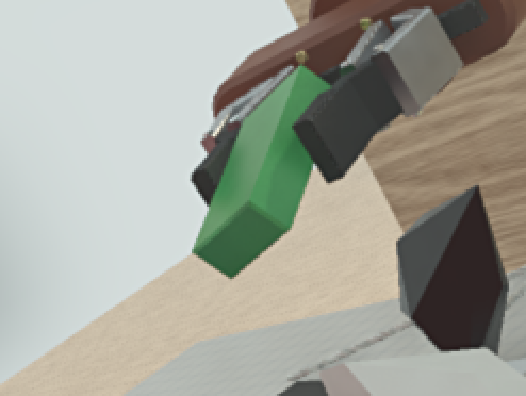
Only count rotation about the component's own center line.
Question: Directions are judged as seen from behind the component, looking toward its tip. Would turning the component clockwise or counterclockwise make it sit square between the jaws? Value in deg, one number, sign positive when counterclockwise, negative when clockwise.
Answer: +16
